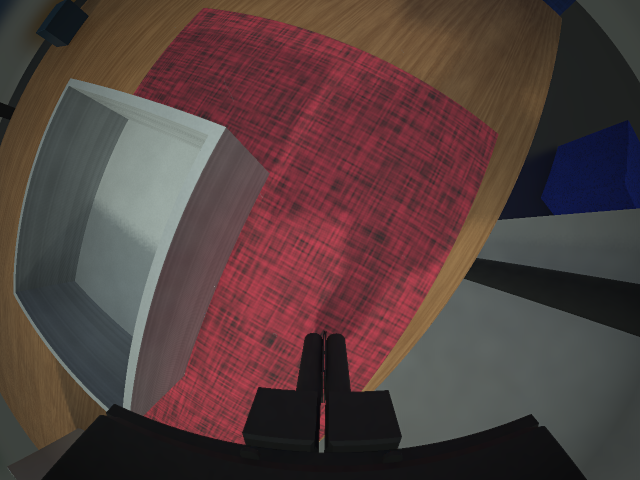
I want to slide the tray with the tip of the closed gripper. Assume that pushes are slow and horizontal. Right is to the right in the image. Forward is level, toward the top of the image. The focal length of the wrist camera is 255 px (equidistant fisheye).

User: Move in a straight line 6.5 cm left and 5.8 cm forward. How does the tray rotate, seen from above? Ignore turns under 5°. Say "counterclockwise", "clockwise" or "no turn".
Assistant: counterclockwise
